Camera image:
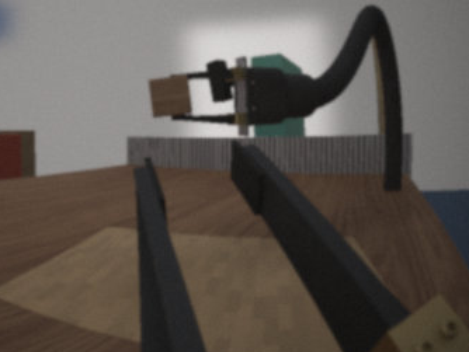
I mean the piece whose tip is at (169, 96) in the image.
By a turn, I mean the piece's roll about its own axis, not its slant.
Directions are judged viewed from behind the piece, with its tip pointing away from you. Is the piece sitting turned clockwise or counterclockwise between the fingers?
Clockwise

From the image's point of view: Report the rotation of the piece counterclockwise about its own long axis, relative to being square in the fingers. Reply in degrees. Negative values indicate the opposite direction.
6
